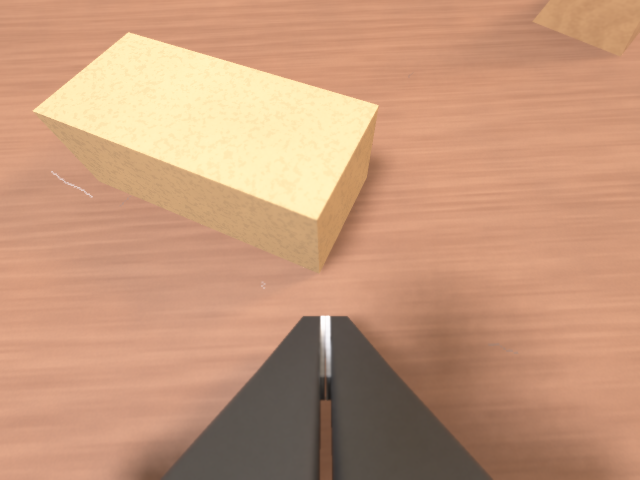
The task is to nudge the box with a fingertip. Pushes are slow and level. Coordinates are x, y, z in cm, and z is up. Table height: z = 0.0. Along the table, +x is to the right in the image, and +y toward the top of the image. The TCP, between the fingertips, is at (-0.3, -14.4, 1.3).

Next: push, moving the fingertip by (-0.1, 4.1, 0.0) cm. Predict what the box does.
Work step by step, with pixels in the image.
The push goes from (325, 326) to (320, 215).
In the image, it goes mostly up.
The center of mass is at (220, 148). Projected to the push's height, it's at (224, 159).
The push's line passes right of the center of mass.
Pushing up, right of the center of mass, turns it counterclockwise.
Answer: It slides, and turns counterclockwise by about 10° (seen from above).
